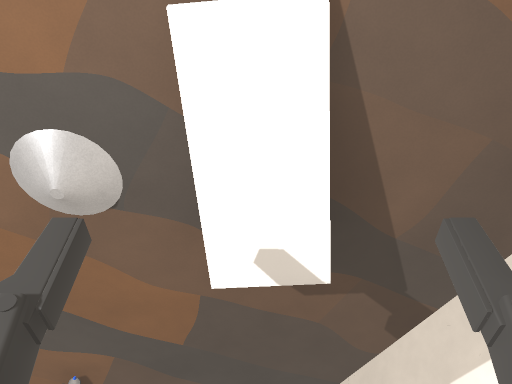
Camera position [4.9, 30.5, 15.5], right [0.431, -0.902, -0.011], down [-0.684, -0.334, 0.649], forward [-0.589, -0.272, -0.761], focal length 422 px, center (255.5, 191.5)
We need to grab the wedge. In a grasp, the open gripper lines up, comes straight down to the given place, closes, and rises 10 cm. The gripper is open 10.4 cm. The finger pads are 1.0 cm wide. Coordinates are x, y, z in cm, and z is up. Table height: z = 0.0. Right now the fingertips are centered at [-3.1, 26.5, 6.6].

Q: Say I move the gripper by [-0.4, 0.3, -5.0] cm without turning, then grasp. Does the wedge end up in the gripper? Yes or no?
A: No
